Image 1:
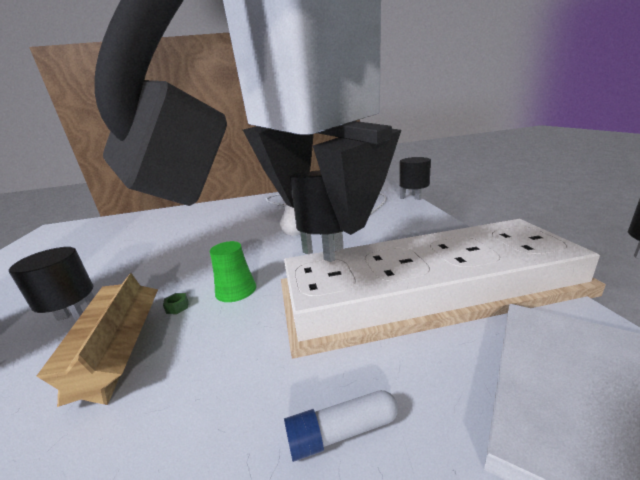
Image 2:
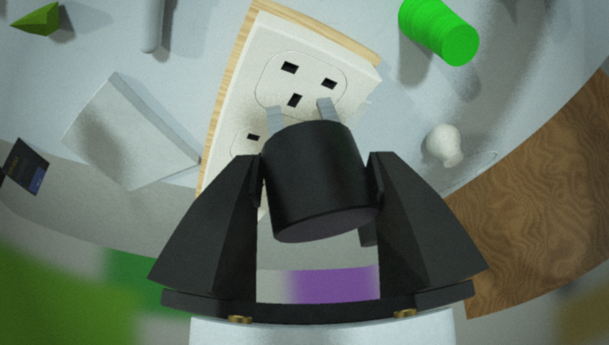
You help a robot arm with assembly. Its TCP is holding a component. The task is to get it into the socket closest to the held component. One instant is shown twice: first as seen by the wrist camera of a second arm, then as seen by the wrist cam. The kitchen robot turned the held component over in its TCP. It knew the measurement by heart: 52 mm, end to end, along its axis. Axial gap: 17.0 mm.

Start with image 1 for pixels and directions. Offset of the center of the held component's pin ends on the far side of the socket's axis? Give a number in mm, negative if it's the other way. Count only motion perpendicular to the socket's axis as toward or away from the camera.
0.6
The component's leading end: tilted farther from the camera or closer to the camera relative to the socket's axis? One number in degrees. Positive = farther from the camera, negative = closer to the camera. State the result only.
-8
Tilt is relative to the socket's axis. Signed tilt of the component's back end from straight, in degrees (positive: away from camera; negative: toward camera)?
+8°
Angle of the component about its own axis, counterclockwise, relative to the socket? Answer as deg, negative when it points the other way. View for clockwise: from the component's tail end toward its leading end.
30
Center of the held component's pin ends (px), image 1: (329, 252)
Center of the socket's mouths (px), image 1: (324, 275)
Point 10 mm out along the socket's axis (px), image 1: (322, 263)
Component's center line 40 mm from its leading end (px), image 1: (323, 192)
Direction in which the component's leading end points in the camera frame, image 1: [0.09, 0.95, 0.29]
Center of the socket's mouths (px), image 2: (301, 89)
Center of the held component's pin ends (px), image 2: (299, 118)
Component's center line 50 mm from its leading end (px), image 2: (326, 222)
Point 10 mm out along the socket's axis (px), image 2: (303, 101)
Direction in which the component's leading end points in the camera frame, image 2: [-0.21, -0.86, 0.46]
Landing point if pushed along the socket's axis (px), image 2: (296, 96)
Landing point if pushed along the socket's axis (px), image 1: (331, 274)
